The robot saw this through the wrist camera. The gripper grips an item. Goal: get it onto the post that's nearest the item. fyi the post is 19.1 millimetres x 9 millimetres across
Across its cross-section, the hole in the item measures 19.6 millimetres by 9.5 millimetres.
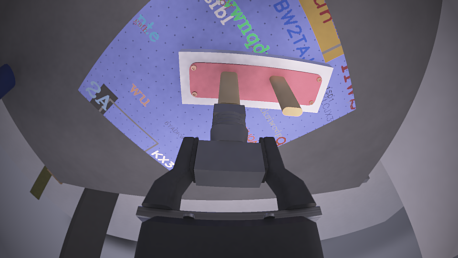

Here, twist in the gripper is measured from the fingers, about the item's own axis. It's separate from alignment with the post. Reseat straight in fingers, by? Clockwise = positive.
-4°
